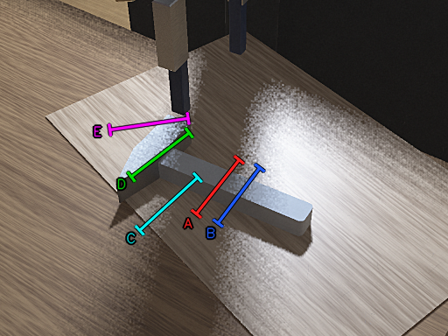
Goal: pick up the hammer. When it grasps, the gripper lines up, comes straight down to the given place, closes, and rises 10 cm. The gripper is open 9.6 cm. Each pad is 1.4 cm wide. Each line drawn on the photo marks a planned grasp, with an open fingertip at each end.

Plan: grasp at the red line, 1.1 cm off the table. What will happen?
It swings in the fingers, since they grip too far from its center of mass.
